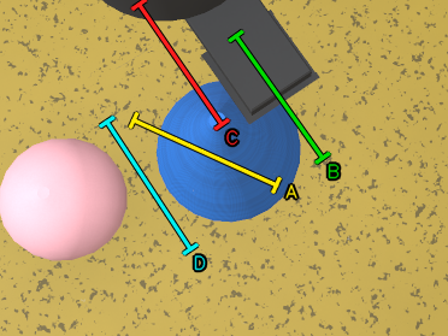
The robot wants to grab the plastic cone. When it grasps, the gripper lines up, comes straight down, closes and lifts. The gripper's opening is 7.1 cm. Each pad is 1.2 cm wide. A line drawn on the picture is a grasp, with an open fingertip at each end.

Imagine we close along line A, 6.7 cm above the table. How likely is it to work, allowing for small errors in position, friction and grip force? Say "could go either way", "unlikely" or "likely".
unlikely
